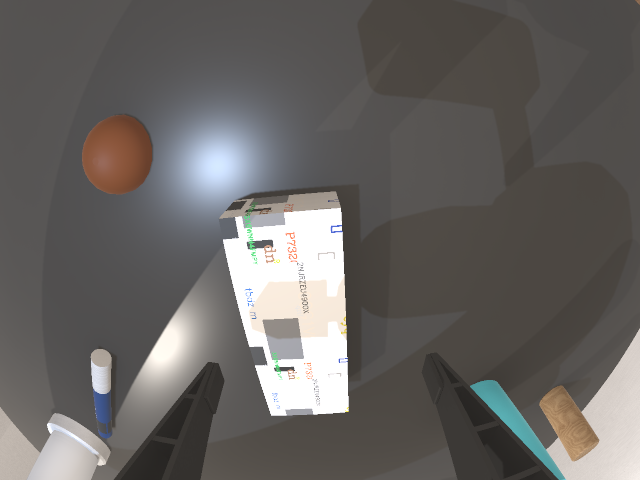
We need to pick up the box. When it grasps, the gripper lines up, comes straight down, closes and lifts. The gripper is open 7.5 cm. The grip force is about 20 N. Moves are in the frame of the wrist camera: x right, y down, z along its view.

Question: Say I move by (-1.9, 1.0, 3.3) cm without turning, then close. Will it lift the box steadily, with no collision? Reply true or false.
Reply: false

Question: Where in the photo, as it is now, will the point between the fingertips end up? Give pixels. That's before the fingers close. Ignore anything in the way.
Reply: (282, 360)

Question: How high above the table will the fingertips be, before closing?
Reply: 2.8 cm
